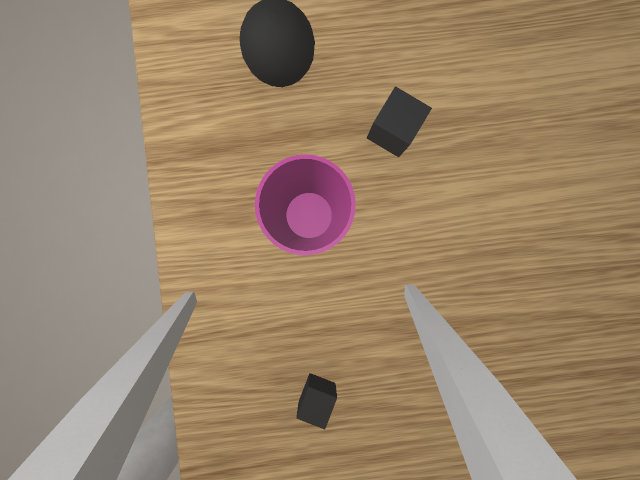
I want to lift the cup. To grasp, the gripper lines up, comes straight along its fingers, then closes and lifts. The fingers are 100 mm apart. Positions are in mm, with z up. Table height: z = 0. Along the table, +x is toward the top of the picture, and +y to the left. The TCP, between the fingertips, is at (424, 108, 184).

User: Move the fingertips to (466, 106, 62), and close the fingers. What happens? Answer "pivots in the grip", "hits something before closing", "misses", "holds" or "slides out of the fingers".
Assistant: holds
